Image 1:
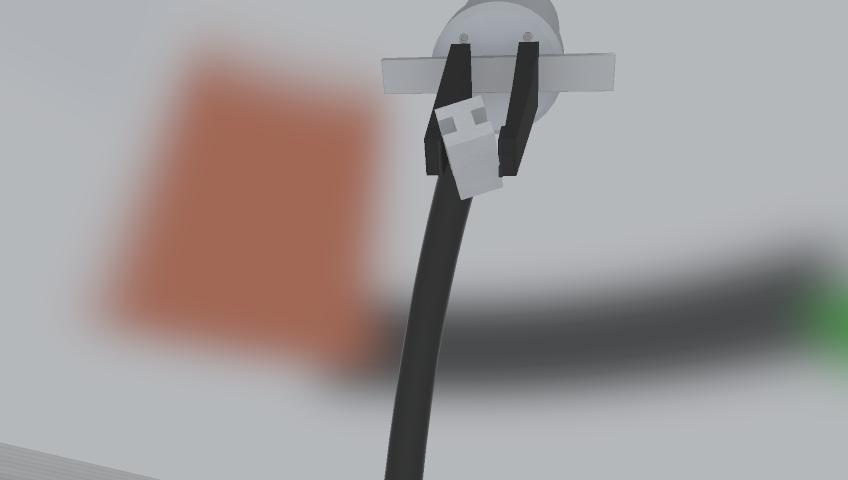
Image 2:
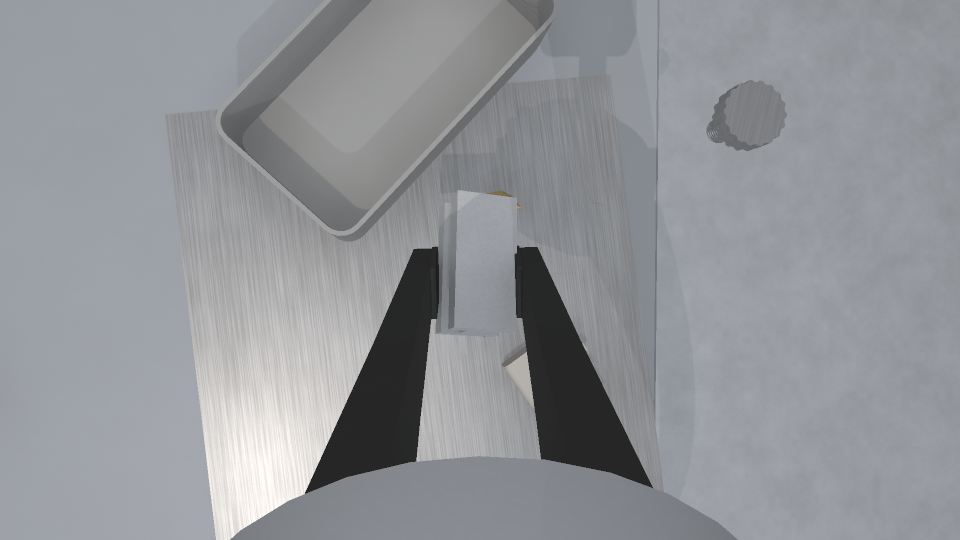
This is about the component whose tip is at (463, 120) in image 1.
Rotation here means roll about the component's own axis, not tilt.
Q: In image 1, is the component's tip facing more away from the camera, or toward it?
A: toward
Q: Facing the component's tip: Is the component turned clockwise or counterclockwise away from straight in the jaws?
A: counterclockwise
